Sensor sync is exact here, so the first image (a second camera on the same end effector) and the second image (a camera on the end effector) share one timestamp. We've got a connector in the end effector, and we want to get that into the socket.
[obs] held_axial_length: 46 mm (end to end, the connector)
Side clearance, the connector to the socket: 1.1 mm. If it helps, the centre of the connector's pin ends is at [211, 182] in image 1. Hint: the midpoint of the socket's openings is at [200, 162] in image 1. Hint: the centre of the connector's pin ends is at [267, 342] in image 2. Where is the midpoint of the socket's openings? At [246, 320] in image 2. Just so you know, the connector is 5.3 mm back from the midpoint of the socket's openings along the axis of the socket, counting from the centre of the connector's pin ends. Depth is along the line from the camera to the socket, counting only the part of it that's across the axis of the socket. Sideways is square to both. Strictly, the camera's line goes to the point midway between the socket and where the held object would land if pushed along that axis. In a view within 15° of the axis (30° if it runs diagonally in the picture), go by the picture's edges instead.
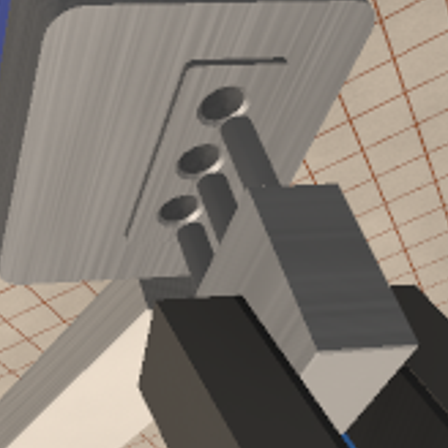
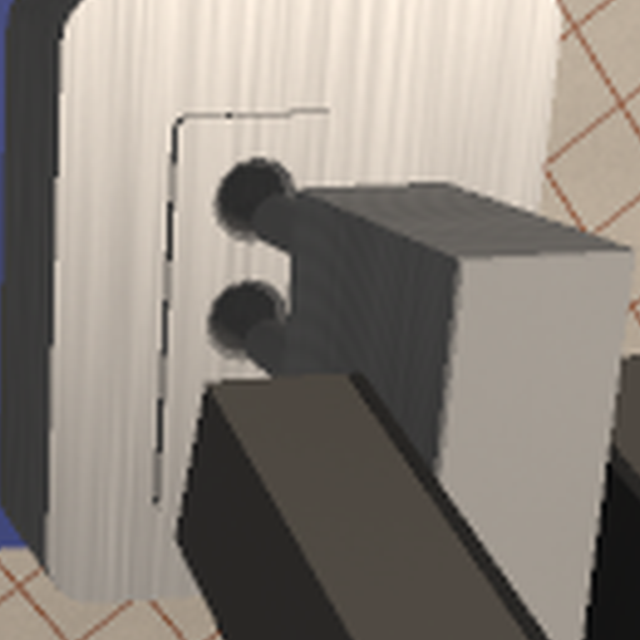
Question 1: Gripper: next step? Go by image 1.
It's lined up and straight, so push it straight in.
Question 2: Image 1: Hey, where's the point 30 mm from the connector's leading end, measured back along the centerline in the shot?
[271, 332]
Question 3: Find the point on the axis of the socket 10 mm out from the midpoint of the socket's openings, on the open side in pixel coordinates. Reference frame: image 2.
[287, 347]
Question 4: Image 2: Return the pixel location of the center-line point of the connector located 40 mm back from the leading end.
[478, 483]
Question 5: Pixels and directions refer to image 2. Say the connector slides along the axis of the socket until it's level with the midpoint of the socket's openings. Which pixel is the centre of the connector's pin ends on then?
[246, 328]
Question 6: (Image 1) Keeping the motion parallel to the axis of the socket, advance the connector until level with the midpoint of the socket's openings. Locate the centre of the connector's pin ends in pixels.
[202, 158]
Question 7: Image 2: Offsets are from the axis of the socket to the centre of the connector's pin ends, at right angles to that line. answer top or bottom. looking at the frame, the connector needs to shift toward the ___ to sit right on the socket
top
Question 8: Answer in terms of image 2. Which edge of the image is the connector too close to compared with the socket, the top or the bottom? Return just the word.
bottom
